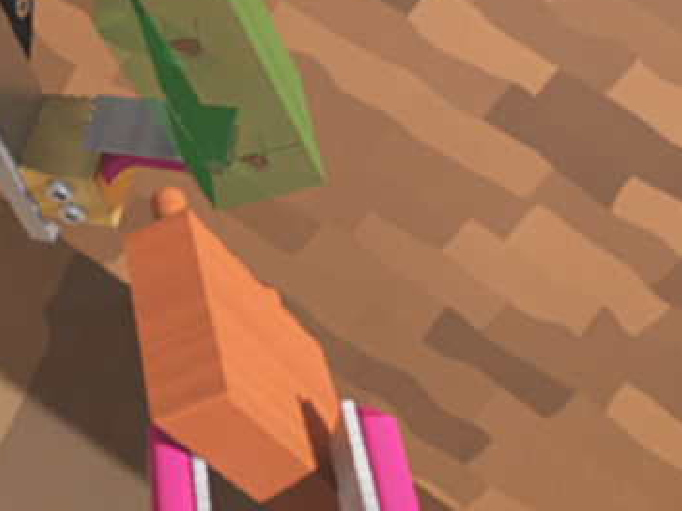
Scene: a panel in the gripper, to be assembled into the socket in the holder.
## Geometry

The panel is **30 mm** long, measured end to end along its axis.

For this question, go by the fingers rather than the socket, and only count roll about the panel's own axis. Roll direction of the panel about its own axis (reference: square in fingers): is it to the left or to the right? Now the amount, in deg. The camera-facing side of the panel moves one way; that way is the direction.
Left, 31°
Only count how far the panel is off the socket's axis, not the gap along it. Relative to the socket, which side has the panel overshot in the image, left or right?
Left
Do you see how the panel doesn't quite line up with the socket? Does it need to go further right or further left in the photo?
It needs to go further right.
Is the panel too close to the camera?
No.
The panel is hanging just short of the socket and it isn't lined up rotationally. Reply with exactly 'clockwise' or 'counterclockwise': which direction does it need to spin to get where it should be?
clockwise
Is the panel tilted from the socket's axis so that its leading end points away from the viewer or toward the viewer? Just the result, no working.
Away
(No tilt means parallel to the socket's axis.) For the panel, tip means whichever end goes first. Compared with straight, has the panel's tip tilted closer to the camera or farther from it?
Farther from the camera.
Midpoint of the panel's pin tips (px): [216, 247]
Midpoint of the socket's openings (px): [219, 112]
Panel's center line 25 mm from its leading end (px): [263, 432]
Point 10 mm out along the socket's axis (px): [227, 167]
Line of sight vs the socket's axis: 50°
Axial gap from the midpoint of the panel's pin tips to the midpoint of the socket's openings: 18.8 mm
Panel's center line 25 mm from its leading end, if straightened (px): [240, 439]
